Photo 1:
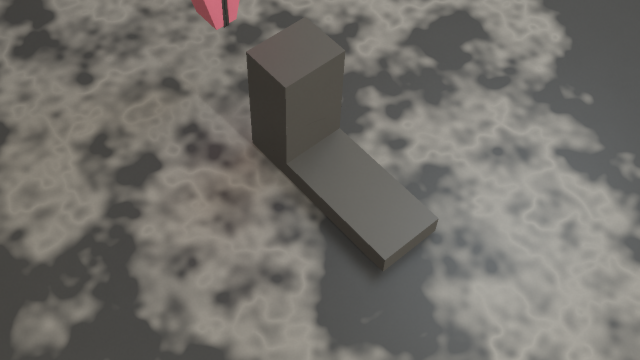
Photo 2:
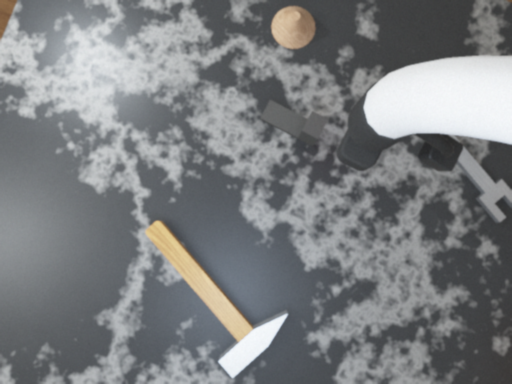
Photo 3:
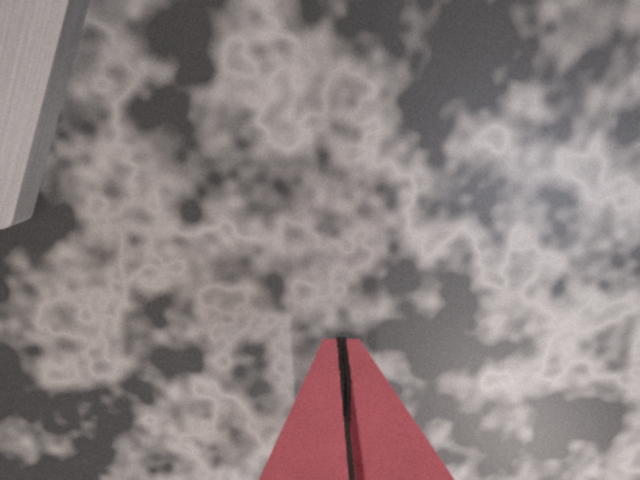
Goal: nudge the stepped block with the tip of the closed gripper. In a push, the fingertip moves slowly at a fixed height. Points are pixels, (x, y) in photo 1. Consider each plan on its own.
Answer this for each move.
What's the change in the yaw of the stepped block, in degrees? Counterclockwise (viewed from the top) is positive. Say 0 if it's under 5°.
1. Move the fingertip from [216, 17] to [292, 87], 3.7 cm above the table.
0
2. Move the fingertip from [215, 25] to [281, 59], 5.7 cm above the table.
0
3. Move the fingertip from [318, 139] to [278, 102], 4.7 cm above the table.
-12
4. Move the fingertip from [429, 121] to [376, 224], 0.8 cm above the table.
-29
